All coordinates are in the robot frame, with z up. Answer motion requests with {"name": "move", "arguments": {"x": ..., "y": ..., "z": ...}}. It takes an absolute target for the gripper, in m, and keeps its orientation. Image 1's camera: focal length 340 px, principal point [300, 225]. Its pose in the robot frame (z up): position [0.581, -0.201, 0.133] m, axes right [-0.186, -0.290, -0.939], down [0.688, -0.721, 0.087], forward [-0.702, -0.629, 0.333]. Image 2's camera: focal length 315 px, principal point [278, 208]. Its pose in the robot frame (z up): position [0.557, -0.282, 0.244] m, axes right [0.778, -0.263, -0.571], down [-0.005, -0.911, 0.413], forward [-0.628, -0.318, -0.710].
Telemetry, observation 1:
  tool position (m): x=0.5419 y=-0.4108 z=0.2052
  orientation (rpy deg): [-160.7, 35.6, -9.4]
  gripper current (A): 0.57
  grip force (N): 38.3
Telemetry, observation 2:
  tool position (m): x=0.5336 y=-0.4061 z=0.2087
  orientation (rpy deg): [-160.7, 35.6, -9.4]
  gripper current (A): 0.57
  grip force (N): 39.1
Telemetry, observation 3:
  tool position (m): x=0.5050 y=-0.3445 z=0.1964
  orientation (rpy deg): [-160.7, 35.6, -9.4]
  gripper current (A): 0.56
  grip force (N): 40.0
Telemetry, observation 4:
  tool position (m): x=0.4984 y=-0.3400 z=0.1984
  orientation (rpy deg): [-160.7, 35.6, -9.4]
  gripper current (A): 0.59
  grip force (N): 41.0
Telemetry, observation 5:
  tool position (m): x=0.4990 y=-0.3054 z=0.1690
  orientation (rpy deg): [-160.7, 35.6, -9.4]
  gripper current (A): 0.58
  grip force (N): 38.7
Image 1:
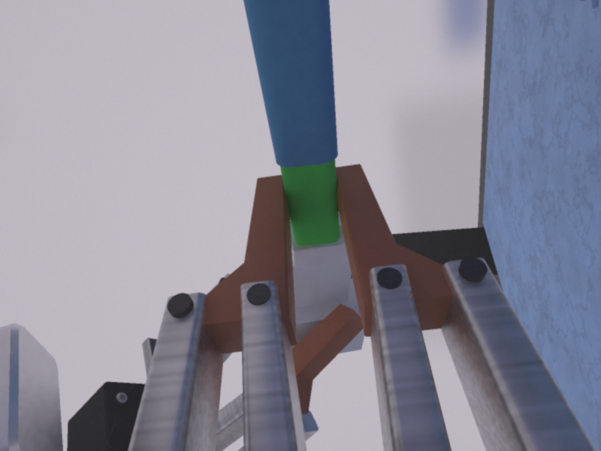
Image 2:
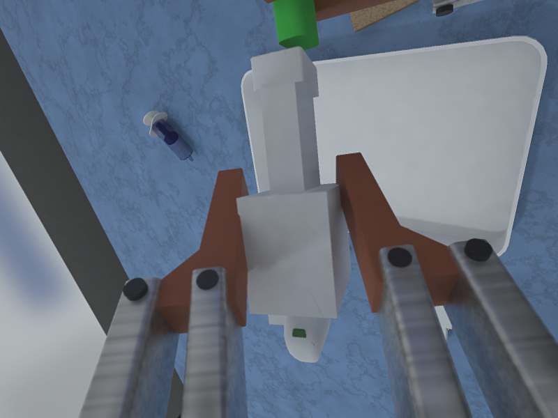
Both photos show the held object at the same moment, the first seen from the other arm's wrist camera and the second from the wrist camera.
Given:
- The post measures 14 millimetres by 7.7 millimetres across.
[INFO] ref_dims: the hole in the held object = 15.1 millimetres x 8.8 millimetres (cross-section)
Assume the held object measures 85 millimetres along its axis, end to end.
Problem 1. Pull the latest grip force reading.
38.7 N

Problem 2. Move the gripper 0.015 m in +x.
{"name": "move", "arguments": {"x": 0.5140, "y": -0.3054, "z": 0.1690}}

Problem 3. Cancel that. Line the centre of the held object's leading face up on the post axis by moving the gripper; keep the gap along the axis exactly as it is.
{"name": "move", "arguments": {"x": 0.5042, "y": -0.3054, "z": 0.1689}}
